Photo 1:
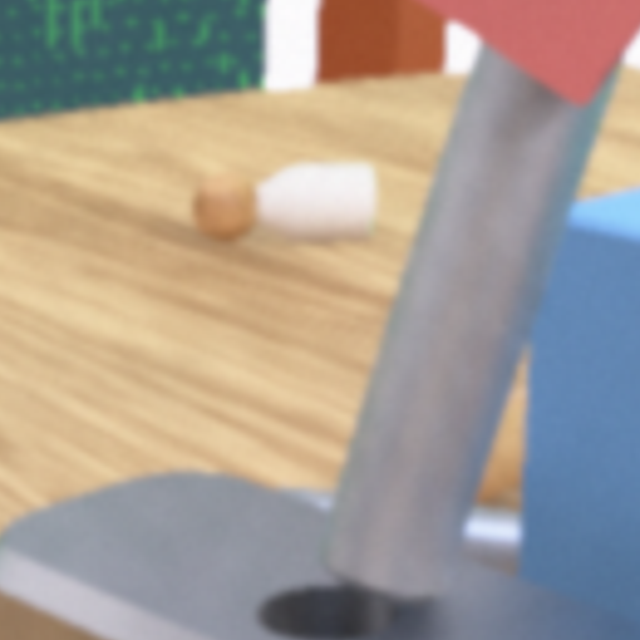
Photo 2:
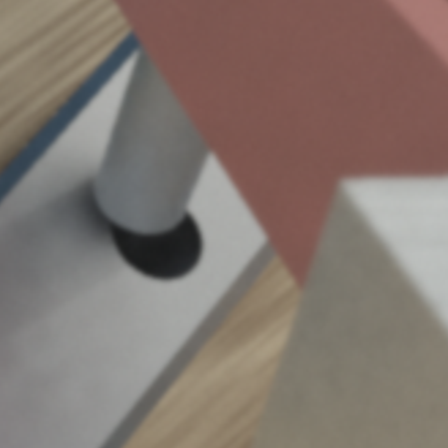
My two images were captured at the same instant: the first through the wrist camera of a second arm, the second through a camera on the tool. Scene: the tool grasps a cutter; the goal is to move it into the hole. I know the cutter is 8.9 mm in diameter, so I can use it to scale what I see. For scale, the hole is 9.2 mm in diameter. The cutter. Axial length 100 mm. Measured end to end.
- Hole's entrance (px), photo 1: (326, 612)
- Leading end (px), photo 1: (378, 582)
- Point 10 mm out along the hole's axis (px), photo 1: (326, 465)
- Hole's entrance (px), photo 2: (156, 235)
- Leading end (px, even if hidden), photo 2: (138, 199)
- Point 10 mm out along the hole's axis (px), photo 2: (195, 209)
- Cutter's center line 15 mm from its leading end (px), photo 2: (169, 116)
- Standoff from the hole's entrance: 1.4 mm
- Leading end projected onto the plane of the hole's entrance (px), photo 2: (133, 203)
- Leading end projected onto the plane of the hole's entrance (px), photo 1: (378, 601)
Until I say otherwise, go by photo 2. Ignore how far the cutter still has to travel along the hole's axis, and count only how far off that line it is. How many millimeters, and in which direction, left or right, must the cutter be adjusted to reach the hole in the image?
1.7 mm, right
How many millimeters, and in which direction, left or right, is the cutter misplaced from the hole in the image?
1.7 mm, left
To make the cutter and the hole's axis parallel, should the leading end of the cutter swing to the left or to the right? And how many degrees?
Left, 5 deg
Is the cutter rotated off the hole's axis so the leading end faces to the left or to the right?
Right
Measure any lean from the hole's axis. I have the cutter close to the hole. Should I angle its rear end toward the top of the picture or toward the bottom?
Bottom
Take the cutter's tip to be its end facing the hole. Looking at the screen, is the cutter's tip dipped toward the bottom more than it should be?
Yes
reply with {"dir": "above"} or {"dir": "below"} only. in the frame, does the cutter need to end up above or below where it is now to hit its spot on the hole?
{"dir": "below"}
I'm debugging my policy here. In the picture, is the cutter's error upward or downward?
Upward
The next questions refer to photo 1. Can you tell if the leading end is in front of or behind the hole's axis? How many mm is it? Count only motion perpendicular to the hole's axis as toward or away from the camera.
Behind, 1.7 mm
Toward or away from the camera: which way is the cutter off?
Away from the camera
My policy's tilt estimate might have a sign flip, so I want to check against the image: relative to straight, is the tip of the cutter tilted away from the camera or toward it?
The tip is tilted toward the camera.
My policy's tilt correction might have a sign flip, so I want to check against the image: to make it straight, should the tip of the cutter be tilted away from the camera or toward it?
The tip should be tilted away from the camera.
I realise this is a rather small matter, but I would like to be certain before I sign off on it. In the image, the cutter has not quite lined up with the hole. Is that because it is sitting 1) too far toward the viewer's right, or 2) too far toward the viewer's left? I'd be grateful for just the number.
1
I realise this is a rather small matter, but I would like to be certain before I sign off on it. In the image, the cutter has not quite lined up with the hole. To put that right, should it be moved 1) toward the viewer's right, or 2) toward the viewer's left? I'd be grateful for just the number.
2
